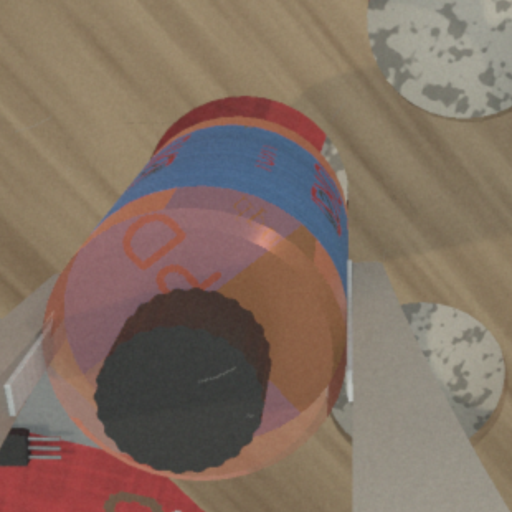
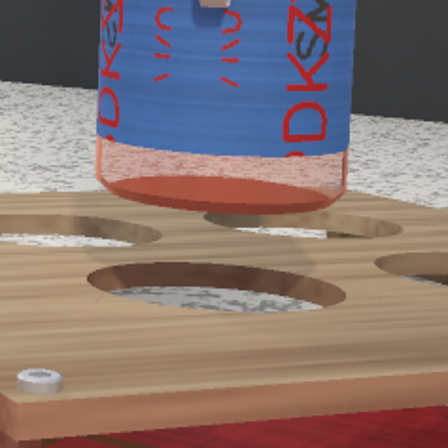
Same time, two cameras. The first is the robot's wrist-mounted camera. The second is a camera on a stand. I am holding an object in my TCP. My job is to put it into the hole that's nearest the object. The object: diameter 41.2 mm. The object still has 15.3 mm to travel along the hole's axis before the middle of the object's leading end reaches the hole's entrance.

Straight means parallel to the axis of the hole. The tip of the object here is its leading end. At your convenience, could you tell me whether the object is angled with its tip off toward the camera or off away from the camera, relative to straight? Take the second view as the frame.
Away
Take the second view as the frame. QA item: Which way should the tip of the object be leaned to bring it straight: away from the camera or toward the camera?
The tip should be leaned 2° toward the camera.
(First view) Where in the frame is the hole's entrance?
(247, 196)
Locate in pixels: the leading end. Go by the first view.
(243, 218)
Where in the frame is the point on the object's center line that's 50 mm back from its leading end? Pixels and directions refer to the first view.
(206, 323)
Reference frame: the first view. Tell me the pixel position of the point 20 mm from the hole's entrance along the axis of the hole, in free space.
(241, 224)
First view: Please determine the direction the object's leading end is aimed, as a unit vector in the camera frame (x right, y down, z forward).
[-0.06, -0.34, 0.94]
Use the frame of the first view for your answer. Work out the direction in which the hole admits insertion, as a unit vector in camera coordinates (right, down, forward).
[-0.10, -0.33, 0.94]
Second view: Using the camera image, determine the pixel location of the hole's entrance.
(214, 285)
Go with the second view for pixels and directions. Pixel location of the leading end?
(218, 193)
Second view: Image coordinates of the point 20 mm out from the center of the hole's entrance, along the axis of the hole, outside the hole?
(218, 165)
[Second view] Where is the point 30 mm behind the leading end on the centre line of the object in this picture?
(226, 13)
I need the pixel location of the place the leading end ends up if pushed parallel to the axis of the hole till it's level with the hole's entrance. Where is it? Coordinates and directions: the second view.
(214, 285)
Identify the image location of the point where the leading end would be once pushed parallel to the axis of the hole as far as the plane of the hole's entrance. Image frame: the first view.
(248, 196)
